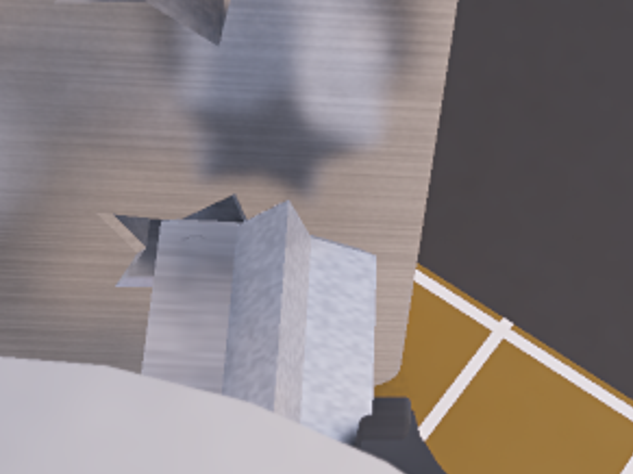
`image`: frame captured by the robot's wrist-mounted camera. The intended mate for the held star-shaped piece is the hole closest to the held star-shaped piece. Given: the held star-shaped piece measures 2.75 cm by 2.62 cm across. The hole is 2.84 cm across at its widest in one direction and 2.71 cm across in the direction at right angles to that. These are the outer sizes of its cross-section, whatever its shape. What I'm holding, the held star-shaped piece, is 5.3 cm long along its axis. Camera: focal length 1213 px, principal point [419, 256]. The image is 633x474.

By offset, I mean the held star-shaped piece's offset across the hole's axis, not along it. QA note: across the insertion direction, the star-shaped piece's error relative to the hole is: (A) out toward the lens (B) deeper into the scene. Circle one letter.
A
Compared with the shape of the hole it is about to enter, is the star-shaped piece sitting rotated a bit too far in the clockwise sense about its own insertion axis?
No
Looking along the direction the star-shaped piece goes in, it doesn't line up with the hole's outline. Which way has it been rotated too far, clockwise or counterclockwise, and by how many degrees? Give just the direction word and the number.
counterclockwise 5
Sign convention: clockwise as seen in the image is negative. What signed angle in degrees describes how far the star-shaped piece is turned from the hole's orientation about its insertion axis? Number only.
5
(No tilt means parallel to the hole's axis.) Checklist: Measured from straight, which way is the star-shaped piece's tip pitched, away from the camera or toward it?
The tip is pitched 3° toward the camera.
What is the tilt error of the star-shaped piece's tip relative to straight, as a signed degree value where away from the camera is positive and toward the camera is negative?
-3°
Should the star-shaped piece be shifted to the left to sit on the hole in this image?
Yes
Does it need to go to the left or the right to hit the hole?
left
